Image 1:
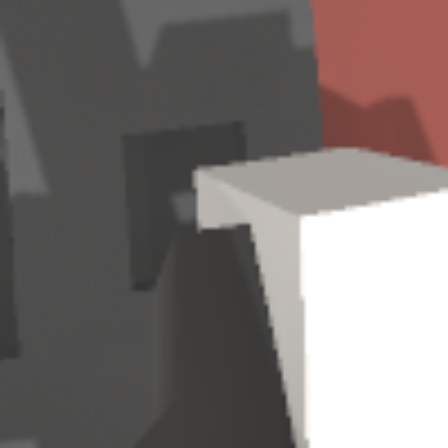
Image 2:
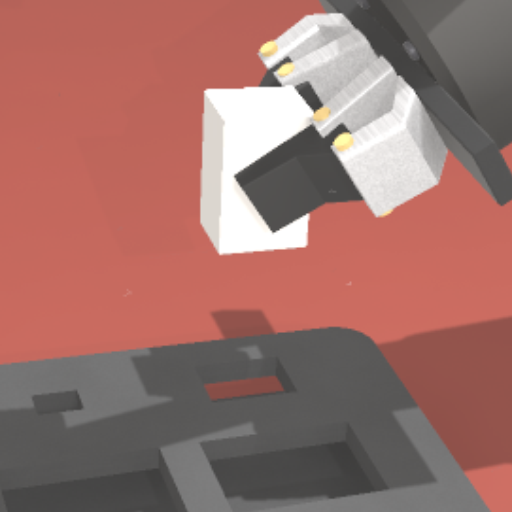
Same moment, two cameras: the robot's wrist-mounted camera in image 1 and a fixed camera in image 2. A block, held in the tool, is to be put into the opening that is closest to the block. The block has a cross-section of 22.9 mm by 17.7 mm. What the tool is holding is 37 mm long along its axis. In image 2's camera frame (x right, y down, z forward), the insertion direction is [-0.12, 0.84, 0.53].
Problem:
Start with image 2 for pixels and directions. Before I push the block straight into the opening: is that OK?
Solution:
Yes. It's lined up and straight, so push it straight in.

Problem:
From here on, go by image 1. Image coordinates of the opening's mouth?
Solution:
[189, 207]

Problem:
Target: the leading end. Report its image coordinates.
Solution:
[278, 259]

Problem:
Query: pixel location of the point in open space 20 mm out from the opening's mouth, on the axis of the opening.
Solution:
[224, 227]

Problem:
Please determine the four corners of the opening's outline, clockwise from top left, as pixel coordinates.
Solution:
[121, 135], [244, 120], [254, 275], [131, 292]

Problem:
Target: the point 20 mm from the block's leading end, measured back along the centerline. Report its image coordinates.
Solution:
[340, 295]

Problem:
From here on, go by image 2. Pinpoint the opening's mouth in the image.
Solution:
[245, 378]

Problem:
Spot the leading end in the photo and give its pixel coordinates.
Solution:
[252, 235]

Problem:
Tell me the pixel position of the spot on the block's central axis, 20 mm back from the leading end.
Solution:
[256, 164]

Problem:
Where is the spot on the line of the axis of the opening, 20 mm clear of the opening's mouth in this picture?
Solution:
[248, 315]

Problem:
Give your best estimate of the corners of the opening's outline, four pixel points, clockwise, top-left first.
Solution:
[194, 366], [277, 356], [297, 391], [212, 402]

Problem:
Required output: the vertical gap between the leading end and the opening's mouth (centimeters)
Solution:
4.38

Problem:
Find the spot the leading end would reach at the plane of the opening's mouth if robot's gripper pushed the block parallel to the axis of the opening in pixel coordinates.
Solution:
[245, 379]

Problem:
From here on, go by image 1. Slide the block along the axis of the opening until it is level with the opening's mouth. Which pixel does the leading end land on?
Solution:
[188, 206]
